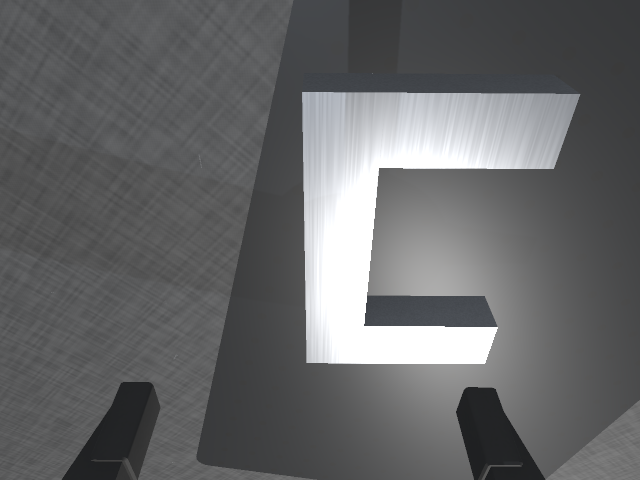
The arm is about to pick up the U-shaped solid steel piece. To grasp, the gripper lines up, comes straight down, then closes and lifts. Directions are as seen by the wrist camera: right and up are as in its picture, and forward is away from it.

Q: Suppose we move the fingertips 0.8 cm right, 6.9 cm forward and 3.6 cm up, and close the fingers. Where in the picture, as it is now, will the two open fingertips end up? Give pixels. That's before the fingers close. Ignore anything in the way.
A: (236, 249) and (427, 253)

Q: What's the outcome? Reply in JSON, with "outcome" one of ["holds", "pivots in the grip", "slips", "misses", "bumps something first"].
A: {"outcome": "holds"}
